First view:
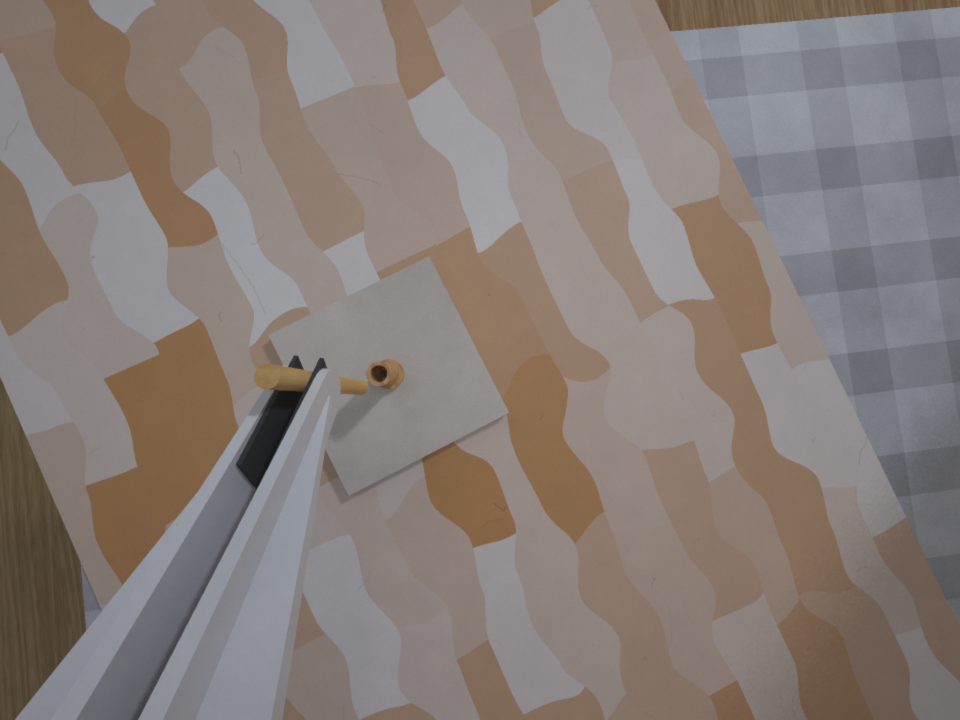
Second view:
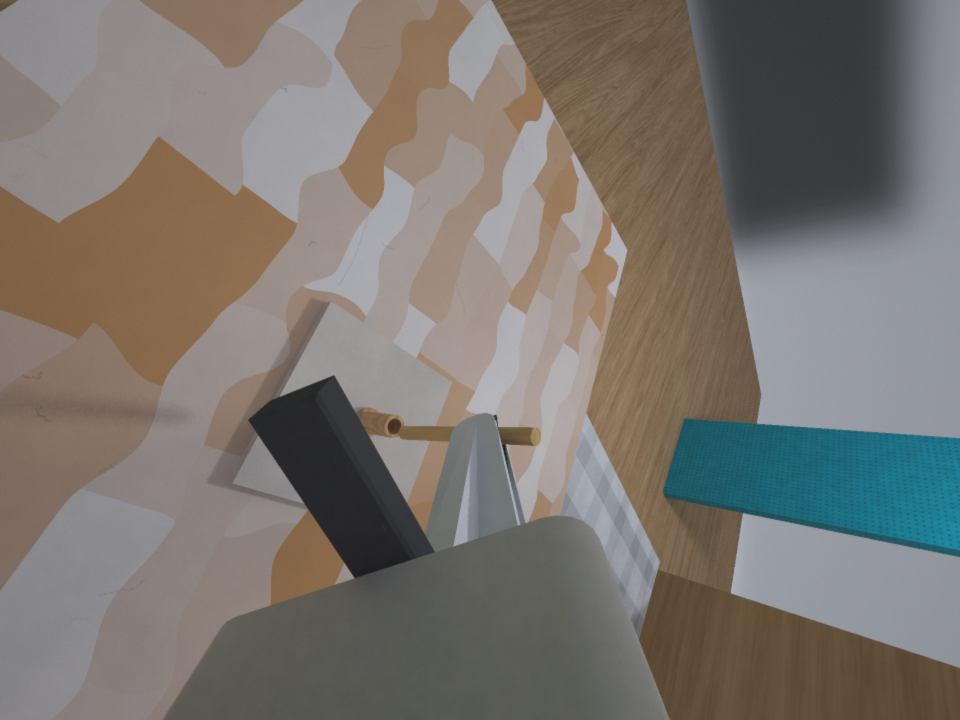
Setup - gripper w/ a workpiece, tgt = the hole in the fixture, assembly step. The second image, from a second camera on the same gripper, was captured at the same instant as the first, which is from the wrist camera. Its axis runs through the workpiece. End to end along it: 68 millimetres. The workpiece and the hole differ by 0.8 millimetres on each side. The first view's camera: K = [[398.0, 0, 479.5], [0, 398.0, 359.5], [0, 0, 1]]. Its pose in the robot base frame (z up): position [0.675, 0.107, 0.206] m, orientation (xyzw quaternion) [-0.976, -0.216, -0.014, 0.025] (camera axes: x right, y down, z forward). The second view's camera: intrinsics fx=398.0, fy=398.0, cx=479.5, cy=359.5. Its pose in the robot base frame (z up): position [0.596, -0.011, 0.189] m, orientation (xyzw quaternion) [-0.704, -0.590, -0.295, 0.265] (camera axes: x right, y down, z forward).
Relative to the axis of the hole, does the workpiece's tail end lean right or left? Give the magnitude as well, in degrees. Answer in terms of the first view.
3° left
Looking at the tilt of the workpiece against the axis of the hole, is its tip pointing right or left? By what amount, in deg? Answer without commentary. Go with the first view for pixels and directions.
3° right
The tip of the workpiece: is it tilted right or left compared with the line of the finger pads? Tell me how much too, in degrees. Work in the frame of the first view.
1° right
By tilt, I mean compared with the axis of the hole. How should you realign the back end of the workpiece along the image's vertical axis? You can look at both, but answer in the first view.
Tilt it down
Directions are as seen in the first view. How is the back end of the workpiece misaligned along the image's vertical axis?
Tilted up
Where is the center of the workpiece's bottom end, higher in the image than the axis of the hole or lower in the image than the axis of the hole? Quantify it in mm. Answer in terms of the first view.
6 mm lower
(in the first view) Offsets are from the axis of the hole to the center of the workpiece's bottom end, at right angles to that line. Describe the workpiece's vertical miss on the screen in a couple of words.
Too far down
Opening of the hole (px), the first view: [378, 373]
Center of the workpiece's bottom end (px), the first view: [361, 387]
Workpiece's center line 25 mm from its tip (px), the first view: [337, 384]
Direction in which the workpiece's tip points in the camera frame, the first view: [0.01, 0.11, 0.99]
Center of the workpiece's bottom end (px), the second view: [404, 432]
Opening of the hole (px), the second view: [394, 426]
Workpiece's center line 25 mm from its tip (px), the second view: [443, 433]
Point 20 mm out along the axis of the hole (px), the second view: [421, 430]
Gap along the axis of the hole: 17 mm
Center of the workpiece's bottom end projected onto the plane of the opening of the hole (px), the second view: [382, 429]
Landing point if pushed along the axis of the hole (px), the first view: [370, 386]
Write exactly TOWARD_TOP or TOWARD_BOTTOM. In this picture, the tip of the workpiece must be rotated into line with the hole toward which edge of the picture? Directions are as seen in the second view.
TOWARD_TOP
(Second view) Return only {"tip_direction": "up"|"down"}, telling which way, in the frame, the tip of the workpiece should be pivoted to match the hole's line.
{"tip_direction": "up"}
